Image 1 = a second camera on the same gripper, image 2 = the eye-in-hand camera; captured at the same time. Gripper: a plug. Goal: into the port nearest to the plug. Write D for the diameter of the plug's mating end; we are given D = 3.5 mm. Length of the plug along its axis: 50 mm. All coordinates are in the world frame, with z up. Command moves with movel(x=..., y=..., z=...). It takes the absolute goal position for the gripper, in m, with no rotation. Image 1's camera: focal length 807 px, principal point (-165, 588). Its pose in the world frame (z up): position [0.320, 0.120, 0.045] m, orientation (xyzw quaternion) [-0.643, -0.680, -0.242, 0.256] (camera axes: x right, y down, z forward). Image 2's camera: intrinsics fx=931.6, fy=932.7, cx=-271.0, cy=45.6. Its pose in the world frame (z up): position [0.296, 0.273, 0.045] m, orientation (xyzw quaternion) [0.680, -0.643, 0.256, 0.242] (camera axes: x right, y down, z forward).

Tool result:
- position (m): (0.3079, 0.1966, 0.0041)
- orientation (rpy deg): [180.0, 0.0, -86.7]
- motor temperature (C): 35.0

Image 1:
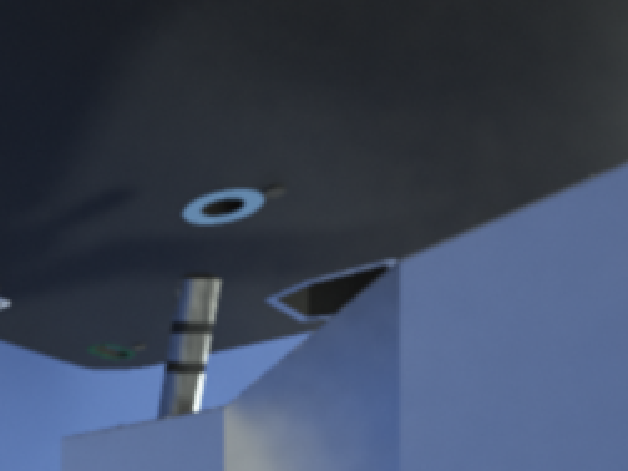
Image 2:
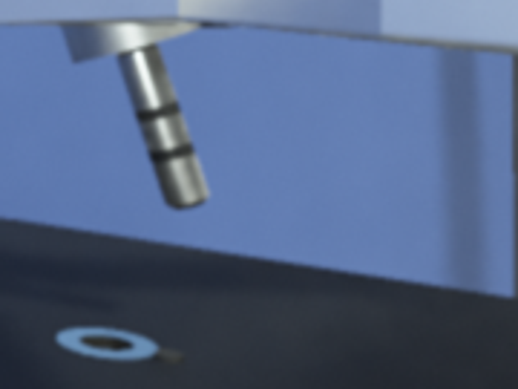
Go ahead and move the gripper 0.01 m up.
movel(x=0.3079, y=0.1966, z=0.0141)
